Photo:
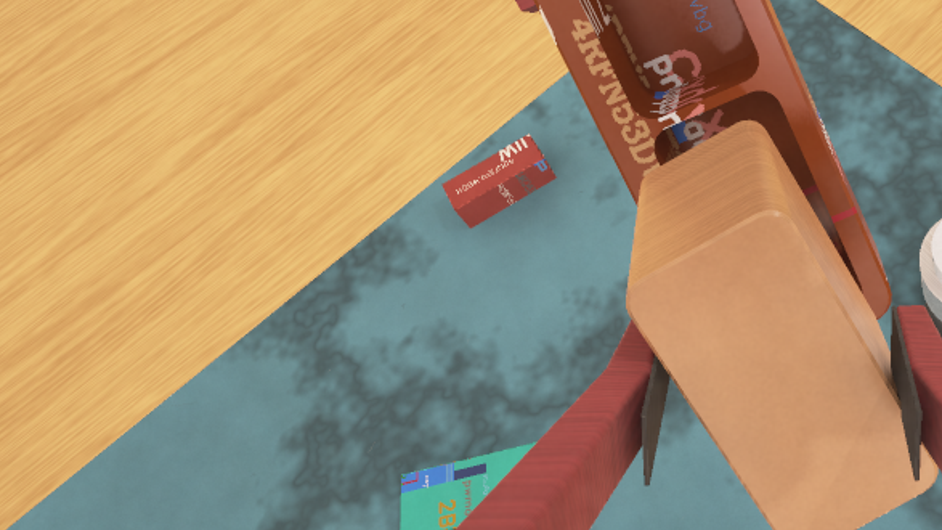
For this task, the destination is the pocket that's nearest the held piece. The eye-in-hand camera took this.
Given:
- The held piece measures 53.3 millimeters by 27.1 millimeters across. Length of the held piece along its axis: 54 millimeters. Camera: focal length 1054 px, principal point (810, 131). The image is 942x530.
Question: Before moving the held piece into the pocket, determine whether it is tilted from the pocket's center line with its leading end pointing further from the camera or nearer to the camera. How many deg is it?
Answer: further, 1 deg

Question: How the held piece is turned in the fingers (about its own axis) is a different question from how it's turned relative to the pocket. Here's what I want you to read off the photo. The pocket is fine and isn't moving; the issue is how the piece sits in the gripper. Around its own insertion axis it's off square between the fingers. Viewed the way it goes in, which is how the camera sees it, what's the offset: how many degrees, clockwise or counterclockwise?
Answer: 29 degrees counterclockwise

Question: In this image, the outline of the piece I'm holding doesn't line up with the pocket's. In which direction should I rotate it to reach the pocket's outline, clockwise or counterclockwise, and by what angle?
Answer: Clockwise, 6°.

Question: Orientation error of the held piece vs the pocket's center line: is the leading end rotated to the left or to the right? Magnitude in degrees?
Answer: left, 3 deg

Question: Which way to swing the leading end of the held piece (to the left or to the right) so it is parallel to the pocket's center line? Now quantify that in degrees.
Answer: right, 3 deg

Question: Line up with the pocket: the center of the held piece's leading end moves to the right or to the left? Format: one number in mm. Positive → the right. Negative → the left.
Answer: 0.2

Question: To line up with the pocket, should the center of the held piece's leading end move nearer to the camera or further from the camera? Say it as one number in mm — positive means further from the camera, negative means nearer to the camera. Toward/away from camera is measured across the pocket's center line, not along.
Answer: 0.1

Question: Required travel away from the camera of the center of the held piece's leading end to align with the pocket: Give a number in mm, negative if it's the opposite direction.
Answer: 0.1
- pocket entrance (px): (760, 222)
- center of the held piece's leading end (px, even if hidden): (762, 258)
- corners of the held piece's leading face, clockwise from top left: (636, 182), (754, 115), (880, 329), (769, 391)
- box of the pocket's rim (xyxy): [646, 83, 869, 351]
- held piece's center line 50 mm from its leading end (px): (785, 378)
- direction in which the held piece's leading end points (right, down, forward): [-0.12, -0.25, 0.96]
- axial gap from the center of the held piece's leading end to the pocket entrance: 20.1 mm
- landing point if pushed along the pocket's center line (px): (760, 222)
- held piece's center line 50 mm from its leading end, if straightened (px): (769, 386)
